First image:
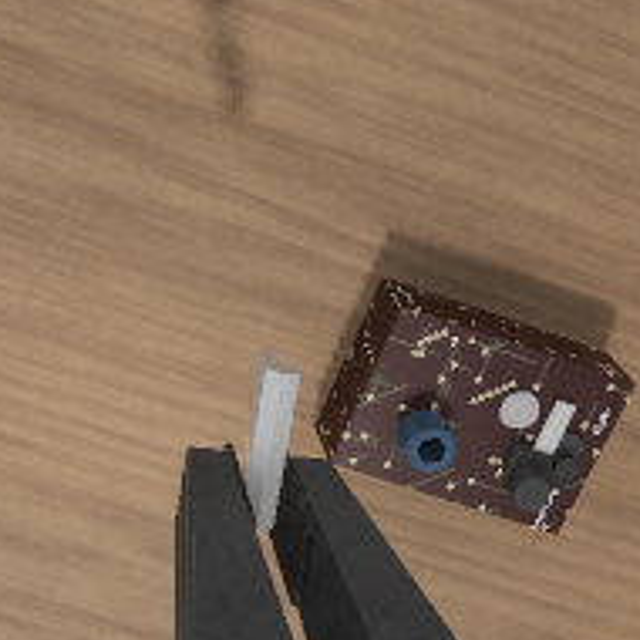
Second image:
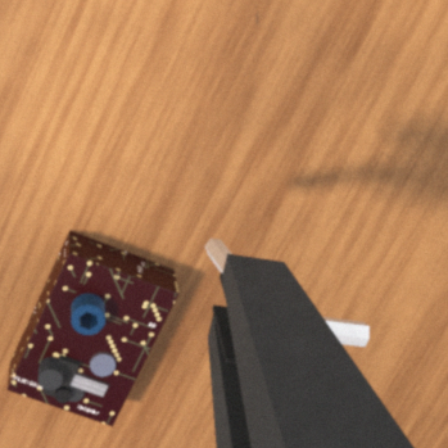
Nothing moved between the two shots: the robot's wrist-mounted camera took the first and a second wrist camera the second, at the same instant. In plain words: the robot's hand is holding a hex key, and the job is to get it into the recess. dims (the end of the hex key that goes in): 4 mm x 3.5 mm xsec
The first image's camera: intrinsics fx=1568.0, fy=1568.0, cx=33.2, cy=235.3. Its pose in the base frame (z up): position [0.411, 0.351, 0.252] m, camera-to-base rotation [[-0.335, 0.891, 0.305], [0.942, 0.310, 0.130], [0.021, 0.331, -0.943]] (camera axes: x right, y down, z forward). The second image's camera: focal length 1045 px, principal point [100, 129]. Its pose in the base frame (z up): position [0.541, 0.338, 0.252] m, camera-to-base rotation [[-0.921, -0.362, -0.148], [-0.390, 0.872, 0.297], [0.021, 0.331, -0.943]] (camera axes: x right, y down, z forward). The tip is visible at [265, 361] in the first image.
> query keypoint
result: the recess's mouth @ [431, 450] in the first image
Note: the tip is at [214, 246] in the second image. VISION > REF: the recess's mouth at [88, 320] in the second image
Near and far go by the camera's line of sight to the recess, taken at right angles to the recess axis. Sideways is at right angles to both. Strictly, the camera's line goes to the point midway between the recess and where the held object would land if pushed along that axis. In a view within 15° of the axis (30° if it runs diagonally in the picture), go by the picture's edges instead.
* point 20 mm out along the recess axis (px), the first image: [469, 517]
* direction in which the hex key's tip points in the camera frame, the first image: [0.16, -0.26, 0.95]
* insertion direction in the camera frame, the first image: [-0.02, -0.33, 0.94]
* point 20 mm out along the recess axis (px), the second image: [89, 368]
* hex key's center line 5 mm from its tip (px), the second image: [219, 253]
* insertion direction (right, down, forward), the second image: [-0.02, -0.33, 0.94]
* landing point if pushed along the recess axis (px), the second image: [202, 207]
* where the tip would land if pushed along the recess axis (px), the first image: [244, 306]
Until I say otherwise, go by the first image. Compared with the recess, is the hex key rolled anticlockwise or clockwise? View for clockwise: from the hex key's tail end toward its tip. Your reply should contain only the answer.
anticlockwise
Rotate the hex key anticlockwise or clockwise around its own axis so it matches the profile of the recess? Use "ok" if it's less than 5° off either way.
clockwise
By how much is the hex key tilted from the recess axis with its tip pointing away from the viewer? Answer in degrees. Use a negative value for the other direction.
+8.1
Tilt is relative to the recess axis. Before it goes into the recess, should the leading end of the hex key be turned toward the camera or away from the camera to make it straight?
toward
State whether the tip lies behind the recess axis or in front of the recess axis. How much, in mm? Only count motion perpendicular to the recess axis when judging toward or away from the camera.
34.4 mm in front
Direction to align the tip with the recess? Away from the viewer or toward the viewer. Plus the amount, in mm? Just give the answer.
34.4 mm away
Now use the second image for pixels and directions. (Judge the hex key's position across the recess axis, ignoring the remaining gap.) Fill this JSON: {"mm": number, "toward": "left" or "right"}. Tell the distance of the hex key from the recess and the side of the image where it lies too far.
{"mm": 28.8, "toward": "right"}
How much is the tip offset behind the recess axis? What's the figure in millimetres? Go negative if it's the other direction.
-24.3
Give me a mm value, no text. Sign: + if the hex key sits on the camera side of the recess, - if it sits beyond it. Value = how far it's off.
24.3
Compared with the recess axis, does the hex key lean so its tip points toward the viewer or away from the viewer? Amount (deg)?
9.3° away
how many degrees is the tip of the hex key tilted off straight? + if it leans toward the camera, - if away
-9.3°
